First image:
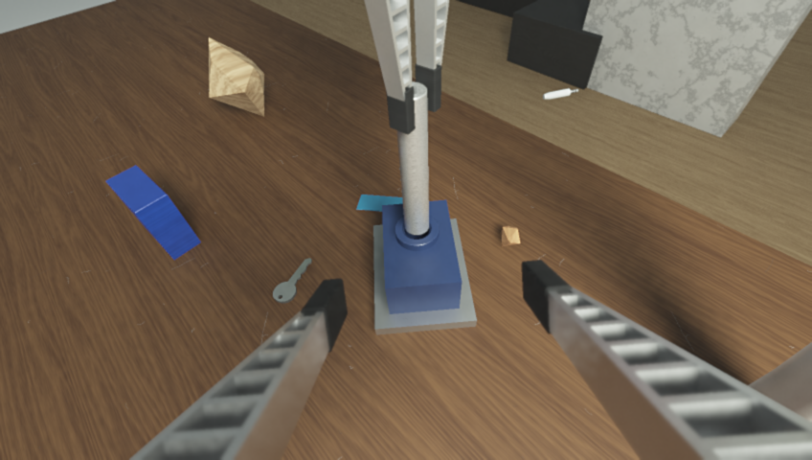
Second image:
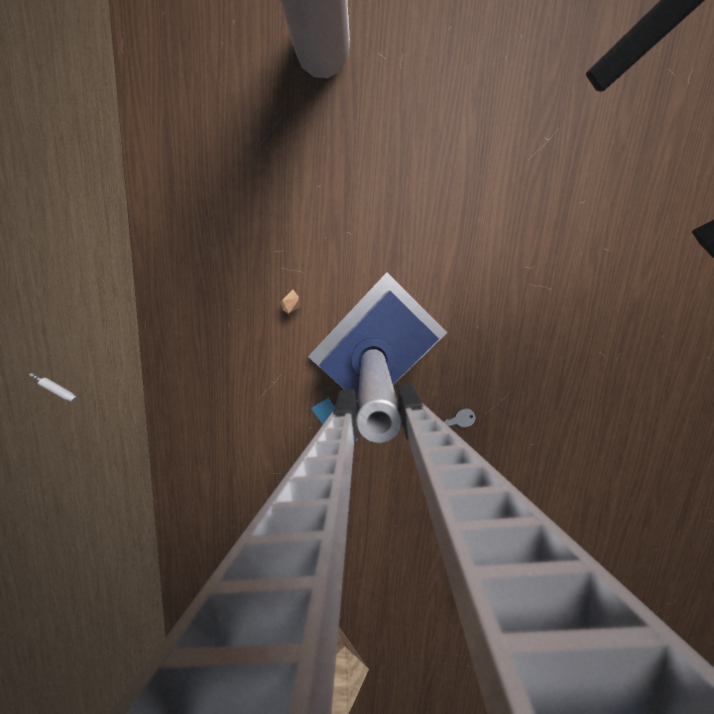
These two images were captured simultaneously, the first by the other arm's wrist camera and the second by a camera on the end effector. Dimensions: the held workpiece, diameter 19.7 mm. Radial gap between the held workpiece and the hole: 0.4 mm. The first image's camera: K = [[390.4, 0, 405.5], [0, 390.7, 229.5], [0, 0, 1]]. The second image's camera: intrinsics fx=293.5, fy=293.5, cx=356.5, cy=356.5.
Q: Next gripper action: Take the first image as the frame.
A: It's lined up and straight, so push it straight in.
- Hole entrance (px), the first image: [416, 228]
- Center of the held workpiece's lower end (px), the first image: [416, 225]
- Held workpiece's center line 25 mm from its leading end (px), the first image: [415, 203]
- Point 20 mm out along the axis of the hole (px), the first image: [416, 211]
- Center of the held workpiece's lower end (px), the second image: [373, 361]
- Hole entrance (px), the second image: [373, 360]
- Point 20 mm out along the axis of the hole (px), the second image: [373, 366]
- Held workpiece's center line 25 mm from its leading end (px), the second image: [373, 368]
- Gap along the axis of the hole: 3.3 mm
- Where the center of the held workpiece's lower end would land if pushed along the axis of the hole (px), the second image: [373, 360]
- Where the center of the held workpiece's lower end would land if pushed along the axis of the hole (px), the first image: [417, 228]
